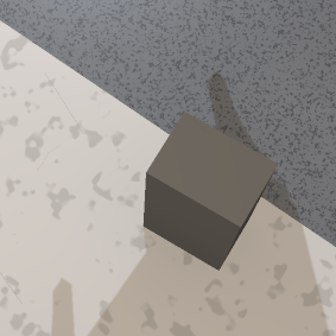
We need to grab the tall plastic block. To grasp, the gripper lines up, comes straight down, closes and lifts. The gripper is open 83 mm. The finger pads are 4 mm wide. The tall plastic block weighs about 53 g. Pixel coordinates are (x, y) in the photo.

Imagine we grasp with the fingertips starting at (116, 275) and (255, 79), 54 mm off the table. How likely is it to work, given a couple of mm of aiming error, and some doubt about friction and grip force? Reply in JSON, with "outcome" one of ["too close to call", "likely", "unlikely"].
{"outcome": "likely"}
